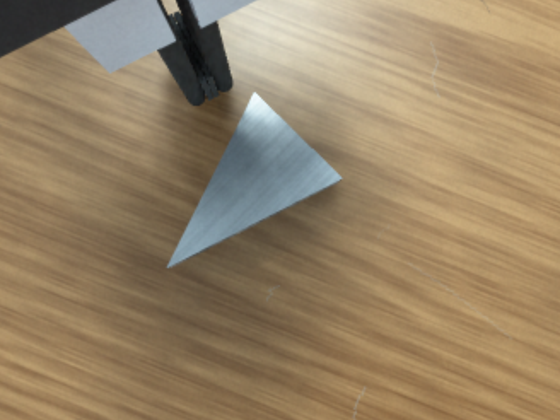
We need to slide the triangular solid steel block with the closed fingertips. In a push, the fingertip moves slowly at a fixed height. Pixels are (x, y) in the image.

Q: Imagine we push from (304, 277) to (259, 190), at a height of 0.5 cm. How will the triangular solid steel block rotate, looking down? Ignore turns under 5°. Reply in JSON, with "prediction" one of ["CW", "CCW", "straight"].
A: {"prediction": "straight"}
